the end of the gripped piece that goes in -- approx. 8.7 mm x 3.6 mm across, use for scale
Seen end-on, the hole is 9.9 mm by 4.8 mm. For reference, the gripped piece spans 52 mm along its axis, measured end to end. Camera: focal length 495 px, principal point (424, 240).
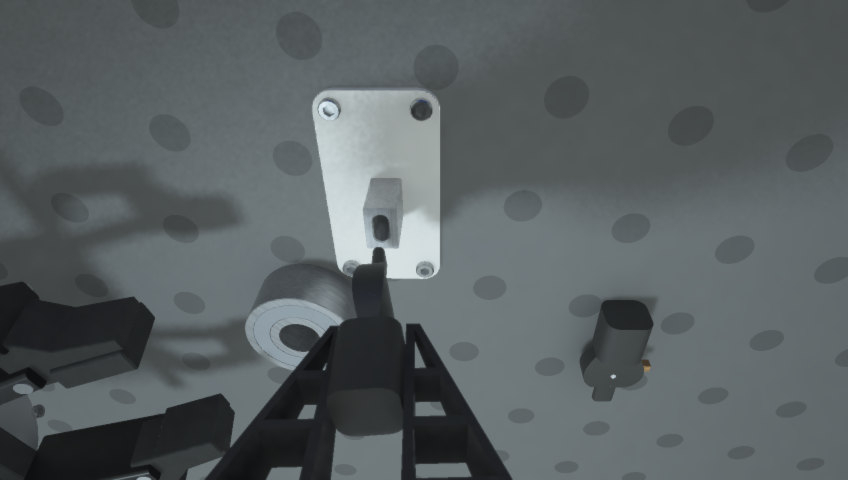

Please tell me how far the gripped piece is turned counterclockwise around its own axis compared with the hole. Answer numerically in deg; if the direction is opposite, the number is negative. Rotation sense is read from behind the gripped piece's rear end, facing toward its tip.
5
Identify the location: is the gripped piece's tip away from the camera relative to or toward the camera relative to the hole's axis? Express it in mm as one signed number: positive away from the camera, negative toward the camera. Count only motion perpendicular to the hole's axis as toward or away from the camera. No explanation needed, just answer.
4.1
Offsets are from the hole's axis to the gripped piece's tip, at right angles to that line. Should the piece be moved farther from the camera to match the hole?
No
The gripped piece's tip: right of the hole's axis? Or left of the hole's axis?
Right
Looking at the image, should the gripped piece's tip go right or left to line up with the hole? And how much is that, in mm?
Left, 1.3 mm
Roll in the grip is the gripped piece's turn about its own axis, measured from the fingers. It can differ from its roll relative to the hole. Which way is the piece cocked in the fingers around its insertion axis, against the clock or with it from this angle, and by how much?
Against the clock, 5°
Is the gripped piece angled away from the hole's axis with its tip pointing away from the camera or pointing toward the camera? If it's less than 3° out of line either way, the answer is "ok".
ok
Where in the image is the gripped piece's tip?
(380, 257)
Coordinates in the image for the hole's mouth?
(381, 228)
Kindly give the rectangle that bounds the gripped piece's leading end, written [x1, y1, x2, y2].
[373, 246, 387, 268]
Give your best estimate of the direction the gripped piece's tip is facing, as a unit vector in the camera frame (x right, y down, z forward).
[-0.02, -0.61, 0.79]
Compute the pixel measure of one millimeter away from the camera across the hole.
2.6
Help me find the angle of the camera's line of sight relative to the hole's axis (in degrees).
37°
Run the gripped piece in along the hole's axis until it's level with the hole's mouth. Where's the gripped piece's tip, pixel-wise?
(383, 240)
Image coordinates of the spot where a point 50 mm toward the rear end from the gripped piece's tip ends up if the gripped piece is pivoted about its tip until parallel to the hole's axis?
(353, 404)
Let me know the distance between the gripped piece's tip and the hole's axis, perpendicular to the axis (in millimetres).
4.3 mm
